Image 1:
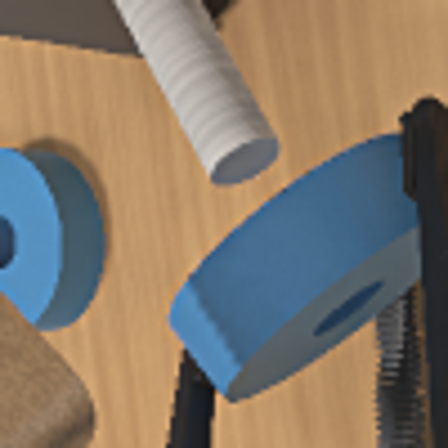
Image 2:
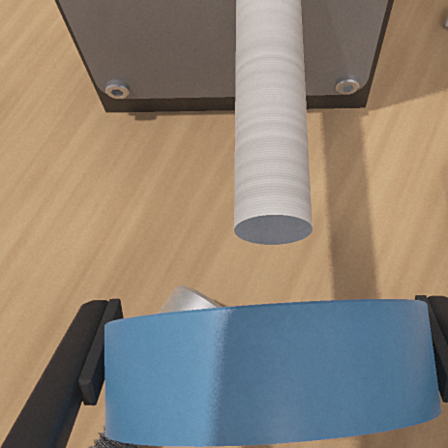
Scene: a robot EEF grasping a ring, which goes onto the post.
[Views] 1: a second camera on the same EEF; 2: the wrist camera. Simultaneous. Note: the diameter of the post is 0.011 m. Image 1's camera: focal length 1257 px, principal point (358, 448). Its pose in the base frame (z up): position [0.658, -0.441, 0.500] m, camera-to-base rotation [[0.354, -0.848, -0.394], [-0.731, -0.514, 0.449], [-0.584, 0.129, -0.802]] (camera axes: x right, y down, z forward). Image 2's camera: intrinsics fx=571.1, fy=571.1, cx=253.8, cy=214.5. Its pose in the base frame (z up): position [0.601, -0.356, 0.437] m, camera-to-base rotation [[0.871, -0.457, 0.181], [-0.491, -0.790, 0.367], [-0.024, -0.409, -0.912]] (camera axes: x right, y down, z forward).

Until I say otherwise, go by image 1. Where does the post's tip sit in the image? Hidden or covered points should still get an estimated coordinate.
(246, 162)

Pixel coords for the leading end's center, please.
(291, 234)

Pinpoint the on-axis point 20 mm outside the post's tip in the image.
(311, 281)

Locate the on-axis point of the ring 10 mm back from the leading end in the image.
(334, 290)

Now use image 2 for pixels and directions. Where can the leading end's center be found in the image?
(265, 315)

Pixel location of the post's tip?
(273, 230)

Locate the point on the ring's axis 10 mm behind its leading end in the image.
(270, 391)

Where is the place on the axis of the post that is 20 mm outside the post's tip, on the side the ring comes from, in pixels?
(276, 377)

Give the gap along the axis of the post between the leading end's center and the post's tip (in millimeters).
11.2 mm

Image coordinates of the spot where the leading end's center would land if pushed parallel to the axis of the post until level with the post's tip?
(264, 239)

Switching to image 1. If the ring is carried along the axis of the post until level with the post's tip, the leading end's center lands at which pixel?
(255, 169)

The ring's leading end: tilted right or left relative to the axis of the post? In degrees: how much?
left, 9°

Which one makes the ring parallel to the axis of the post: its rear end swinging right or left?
left

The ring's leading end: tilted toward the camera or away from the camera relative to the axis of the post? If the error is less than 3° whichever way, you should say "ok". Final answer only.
toward

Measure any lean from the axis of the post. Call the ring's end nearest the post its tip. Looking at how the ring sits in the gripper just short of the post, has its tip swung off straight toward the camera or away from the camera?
Its tip has swung 7° toward the camera.

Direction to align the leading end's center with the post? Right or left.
left

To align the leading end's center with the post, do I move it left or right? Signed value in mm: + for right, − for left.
-0.7

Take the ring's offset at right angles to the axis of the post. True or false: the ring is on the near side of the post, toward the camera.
False

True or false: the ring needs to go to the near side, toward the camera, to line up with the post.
True
